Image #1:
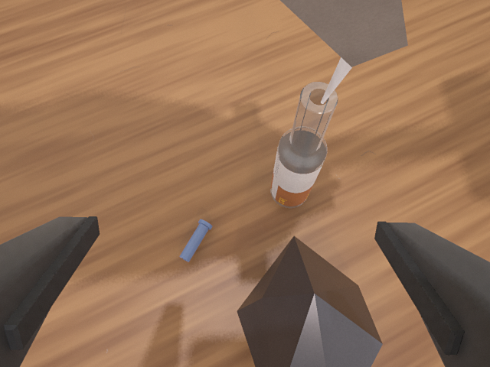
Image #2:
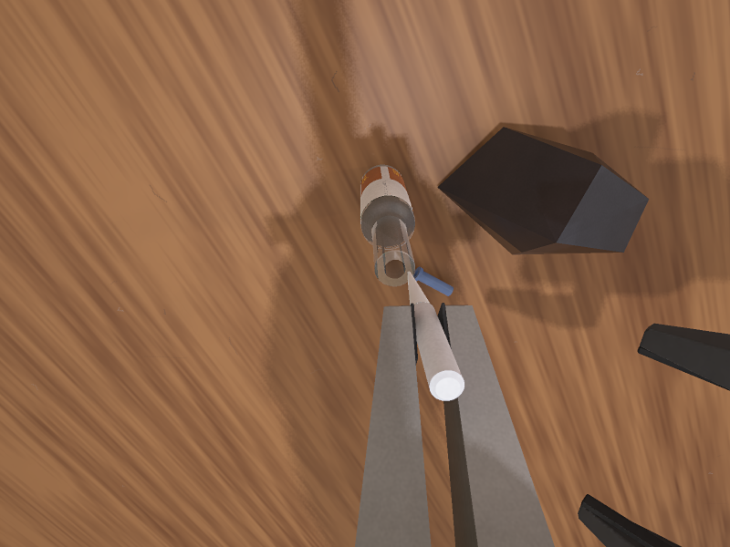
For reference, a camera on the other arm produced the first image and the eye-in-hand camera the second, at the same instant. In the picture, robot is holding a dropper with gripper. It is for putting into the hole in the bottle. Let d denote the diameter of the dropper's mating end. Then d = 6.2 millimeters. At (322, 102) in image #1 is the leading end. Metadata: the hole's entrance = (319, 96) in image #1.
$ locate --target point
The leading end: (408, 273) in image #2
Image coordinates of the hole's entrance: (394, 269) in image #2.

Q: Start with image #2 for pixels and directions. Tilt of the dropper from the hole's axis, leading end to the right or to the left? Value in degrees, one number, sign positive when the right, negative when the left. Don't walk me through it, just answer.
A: -2
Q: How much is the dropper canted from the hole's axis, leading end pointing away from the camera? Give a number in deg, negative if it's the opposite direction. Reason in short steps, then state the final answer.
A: If it were straight, the dropper would be seen about 28° from end-on
It's seen about 20° from end-on
Its back end leans 28 - 20 = 8° nearer to the camera, so its leading end points further from the camera
Answer: +8
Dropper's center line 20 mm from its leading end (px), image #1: (344, 66)
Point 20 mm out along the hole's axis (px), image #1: (330, 61)
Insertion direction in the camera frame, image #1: [0.00, 0.36, 0.93]
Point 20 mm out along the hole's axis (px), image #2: (399, 298)
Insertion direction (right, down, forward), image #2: [-0.01, -0.46, 0.89]
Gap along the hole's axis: 3.1 mm
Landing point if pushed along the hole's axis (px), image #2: (408, 268)
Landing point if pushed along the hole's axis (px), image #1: (320, 107)
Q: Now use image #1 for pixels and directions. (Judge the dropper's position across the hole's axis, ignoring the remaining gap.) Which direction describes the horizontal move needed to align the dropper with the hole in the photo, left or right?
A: Left
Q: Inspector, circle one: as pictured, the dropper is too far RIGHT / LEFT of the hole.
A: Right
